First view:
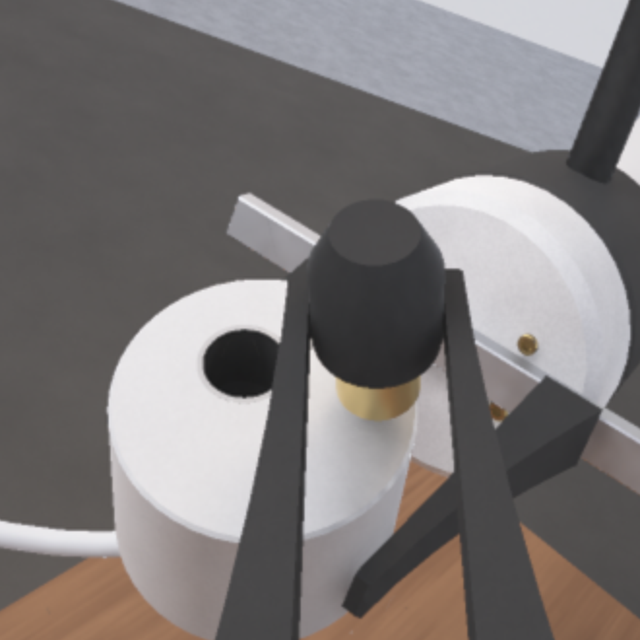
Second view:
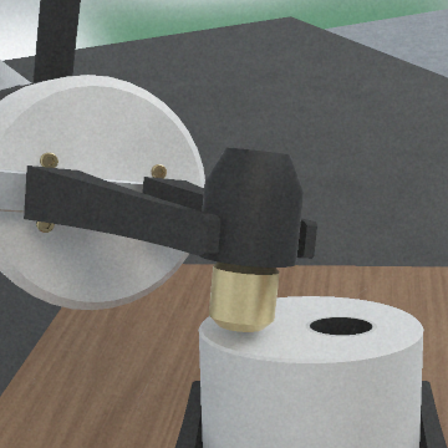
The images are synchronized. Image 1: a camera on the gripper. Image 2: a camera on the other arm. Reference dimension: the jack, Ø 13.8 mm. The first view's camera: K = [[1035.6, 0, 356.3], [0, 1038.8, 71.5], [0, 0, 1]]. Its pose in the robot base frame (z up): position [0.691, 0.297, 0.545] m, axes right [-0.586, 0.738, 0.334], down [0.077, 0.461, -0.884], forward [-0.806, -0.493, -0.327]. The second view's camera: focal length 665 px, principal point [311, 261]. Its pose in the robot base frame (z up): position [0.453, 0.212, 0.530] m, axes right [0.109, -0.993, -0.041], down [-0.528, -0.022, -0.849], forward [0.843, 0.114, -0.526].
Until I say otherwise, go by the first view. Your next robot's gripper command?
Tilt the held round plug's back end 7.5° to the right, pivoting on its tip. Move the held round plug 22.1 mm to the left and 4.2 mm away from the viewer. Then guide it straight in.
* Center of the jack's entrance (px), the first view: [244, 362]
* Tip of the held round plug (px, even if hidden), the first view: [378, 392]
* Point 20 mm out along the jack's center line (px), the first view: [249, 279]
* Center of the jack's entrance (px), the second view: [341, 326]
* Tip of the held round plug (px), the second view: [240, 326]
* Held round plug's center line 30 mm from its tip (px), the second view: [255, 180]
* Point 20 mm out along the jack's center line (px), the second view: [341, 235]
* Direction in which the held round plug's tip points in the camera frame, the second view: [-0.11, 0.99, 0.12]
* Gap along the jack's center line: 2.3 mm
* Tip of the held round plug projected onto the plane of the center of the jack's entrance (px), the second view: [241, 337]
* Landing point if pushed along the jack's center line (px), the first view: [376, 400]
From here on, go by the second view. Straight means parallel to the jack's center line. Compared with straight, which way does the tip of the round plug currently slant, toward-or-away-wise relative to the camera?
Toward the camera
